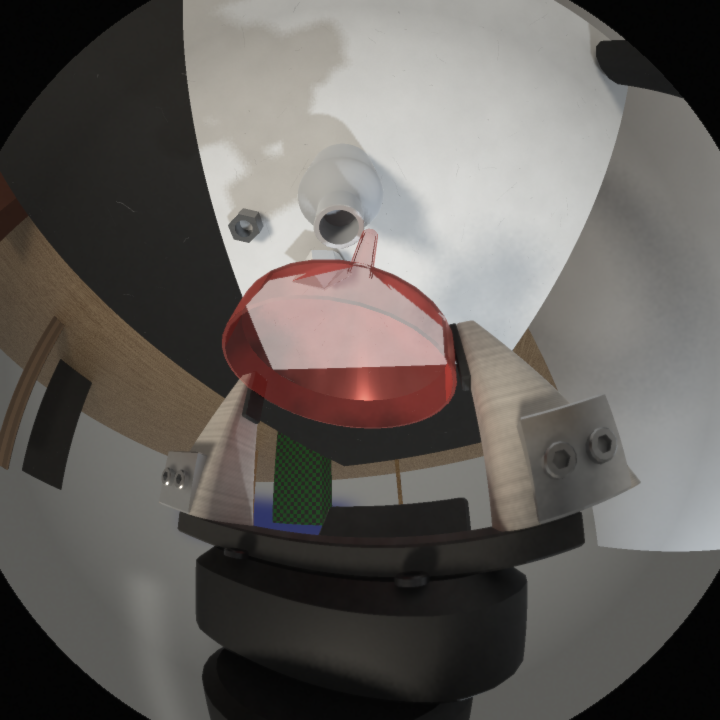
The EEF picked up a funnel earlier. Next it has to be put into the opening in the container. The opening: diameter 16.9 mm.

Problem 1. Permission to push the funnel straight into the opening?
Not yet. Tilt the funnel's rear end 11 degrees to the right, pivoting on its tip. Shift the funnel 12.8 mm to the left and 4.4 mm toward the viewer. Then push it straight in.
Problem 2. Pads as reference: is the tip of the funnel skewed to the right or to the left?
right
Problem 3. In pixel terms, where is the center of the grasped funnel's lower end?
(369, 235)
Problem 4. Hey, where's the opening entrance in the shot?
(338, 227)
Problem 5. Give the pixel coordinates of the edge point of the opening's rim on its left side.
(319, 229)
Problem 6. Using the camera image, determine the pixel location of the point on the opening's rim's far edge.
(340, 244)
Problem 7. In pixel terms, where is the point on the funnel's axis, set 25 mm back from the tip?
(361, 268)
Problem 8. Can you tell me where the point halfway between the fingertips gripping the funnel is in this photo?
(343, 356)
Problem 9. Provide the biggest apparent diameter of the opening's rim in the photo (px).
40
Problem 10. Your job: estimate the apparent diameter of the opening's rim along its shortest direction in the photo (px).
35
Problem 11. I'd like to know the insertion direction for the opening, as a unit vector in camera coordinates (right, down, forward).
[-0.05, -0.81, 0.58]
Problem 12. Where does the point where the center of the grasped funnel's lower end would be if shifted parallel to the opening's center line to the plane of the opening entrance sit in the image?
(369, 234)
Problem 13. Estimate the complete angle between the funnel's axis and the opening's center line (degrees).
11
